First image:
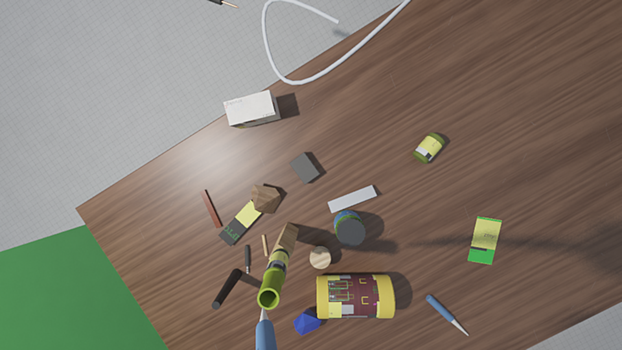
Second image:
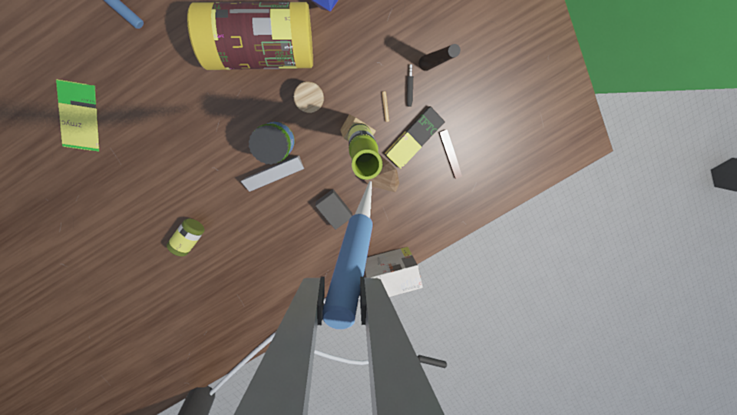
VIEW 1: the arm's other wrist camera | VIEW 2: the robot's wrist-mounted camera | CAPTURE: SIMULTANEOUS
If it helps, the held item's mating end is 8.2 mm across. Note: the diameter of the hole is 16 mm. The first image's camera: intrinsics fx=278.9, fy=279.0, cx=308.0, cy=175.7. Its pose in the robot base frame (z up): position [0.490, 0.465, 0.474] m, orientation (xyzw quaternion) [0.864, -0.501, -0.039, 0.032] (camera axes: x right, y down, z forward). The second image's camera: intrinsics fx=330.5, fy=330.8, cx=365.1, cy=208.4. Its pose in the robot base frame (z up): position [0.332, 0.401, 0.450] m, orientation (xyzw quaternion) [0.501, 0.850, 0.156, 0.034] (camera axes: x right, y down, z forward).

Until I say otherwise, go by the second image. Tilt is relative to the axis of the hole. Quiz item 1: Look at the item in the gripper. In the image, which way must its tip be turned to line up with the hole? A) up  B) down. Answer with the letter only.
B
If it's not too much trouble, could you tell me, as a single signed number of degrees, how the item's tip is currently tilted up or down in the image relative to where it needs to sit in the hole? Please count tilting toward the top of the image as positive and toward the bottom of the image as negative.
+10°
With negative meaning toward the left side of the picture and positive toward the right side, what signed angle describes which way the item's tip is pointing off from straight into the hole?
+10°
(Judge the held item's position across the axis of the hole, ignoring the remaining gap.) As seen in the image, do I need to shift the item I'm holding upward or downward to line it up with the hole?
upward
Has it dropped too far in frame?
Yes
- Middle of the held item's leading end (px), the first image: (263, 308)
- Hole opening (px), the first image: (268, 298)
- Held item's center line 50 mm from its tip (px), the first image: (265, 333)
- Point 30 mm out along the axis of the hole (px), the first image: (262, 316)
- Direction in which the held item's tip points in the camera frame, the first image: [-0.18, 0.15, 0.97]
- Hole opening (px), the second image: (367, 164)
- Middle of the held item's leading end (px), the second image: (370, 182)
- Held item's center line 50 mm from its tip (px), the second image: (358, 233)
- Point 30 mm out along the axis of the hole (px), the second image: (370, 177)
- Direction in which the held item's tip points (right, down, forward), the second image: [0.12, -0.52, 0.84]
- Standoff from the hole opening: 0.0255 m
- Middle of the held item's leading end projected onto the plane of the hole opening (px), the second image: (367, 171)
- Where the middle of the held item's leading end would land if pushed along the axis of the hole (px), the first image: (267, 294)
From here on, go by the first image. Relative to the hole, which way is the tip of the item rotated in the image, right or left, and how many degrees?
Left, 7 degrees
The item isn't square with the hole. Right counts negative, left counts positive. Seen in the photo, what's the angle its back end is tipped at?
-7°
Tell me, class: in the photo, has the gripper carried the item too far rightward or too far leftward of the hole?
It has carried it too far leftward.
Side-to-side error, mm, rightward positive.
-1.6 mm
